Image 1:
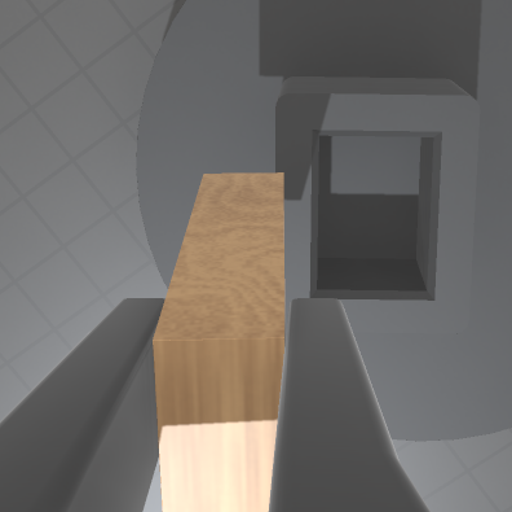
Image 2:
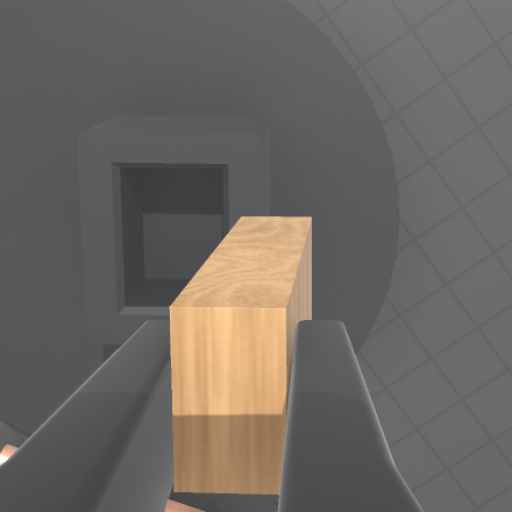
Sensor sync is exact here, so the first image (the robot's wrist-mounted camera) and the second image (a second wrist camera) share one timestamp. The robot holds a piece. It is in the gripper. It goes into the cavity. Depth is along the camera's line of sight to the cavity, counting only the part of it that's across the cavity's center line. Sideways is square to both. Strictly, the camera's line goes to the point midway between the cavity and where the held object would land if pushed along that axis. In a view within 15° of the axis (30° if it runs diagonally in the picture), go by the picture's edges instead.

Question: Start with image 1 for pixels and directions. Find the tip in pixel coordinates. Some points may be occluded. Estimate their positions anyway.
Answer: (245, 235)
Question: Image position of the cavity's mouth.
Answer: (374, 216)
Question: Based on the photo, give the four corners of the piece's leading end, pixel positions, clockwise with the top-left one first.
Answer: (203, 173), (283, 172), (284, 295), (208, 296)
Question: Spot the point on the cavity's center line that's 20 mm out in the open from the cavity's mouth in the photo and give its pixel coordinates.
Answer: (383, 255)
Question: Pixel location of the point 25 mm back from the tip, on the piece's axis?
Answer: (236, 309)
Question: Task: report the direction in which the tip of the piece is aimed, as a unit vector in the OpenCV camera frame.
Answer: [-0.04, -0.25, 0.97]
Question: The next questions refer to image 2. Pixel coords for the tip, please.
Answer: (277, 274)
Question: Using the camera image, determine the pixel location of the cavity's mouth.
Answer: (171, 240)
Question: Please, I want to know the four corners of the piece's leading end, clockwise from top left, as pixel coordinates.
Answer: (241, 216), (312, 216), (312, 332), (242, 331)
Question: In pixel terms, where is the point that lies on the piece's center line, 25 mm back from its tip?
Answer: (259, 321)
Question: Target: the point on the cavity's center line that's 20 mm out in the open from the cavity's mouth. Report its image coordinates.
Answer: (148, 274)
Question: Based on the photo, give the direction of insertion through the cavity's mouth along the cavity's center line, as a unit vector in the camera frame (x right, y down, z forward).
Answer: [0.00, -0.19, 0.98]
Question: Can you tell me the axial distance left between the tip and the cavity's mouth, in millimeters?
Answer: 15.5
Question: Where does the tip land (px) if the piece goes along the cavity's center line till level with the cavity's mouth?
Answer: (281, 248)
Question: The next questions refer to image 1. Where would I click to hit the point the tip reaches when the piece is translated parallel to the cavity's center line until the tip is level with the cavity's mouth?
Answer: (252, 208)
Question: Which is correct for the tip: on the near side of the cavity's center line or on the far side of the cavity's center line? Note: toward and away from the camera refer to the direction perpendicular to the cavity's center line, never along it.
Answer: Near side
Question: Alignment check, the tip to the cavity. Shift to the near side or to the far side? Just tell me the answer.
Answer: Far side
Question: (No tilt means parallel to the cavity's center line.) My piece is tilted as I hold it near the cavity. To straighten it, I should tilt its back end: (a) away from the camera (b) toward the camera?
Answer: b
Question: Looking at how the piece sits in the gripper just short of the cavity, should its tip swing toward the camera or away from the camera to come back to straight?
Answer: Its tip should swing 4° away from the camera.
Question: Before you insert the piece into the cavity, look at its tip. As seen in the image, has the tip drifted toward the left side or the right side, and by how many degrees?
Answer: The left side, 2 degrees
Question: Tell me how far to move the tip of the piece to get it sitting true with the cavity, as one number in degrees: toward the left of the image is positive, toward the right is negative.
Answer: -2°
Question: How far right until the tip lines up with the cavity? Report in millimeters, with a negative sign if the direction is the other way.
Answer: 22.2
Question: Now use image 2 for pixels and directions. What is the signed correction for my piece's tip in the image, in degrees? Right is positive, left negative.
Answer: -4°
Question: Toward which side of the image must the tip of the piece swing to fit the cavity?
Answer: Left
